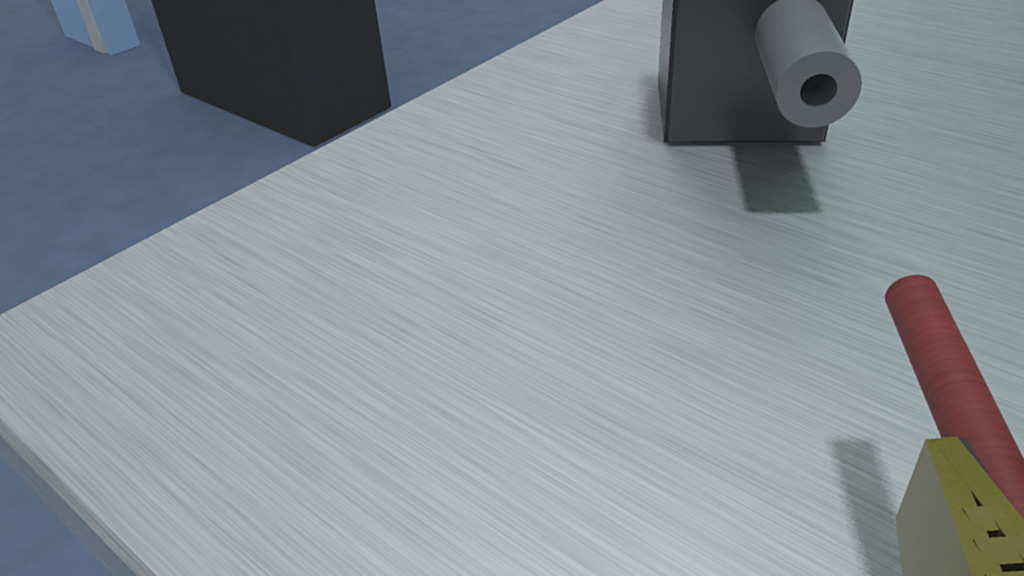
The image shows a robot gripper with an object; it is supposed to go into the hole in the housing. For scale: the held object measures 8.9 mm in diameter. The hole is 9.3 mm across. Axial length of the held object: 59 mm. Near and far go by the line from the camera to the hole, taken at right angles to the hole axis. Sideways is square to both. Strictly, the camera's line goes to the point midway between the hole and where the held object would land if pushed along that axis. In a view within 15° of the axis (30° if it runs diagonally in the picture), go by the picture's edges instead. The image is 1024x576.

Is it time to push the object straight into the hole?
Yes. It's lined up and straight, so push it straight in.
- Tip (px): (911,294)
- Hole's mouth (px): (818,90)
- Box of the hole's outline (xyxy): [800, 73, 837, 106]
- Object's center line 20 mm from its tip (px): (946,371)
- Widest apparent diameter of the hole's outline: 39 px
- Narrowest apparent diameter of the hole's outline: 31 px
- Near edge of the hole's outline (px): (812,76)
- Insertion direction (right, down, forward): [0.10, -0.62, 0.78]
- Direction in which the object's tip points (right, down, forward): [0.10, -0.62, 0.78]
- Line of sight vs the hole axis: 28°
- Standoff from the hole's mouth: 8.52 cm
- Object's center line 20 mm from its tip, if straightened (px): (946,371)
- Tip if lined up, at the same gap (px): (911,293)
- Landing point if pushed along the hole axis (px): (818,90)
